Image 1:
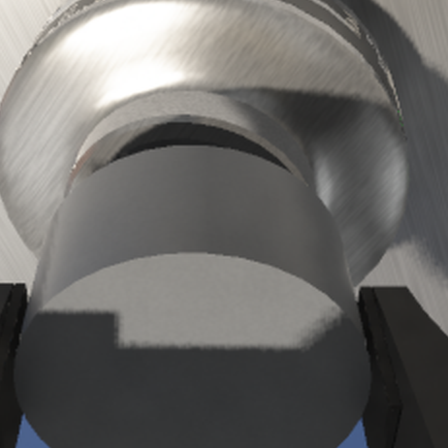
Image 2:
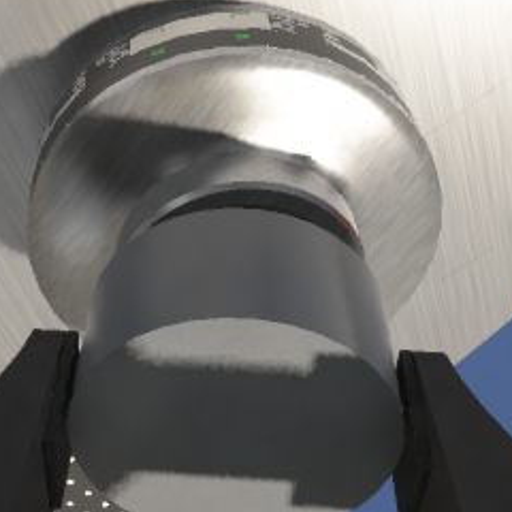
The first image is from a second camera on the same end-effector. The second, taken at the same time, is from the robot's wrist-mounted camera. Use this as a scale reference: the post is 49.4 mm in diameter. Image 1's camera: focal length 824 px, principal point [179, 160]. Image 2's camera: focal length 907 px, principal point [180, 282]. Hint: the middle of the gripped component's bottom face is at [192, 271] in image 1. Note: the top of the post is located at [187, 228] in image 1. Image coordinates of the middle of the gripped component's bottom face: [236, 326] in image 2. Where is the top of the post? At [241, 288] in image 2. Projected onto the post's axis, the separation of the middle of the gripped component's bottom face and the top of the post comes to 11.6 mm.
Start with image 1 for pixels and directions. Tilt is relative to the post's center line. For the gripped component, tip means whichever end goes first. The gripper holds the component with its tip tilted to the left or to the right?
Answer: The tip is tilted to the left.
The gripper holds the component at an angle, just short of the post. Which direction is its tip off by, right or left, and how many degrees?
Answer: Left, 6 degrees
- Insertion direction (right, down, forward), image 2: [-0.04, -0.65, 0.76]
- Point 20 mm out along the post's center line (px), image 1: [174, 299]
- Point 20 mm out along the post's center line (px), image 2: [251, 361]
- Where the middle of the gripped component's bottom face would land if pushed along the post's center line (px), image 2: [230, 286]
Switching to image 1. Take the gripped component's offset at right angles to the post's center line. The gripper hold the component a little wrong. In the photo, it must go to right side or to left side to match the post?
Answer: Left side
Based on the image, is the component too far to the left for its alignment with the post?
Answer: No
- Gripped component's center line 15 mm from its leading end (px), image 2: [234, 386]
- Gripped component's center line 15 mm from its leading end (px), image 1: [192, 331]
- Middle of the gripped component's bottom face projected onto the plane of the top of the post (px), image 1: [198, 231]
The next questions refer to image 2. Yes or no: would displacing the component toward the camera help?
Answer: No
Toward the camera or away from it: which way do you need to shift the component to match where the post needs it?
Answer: Away
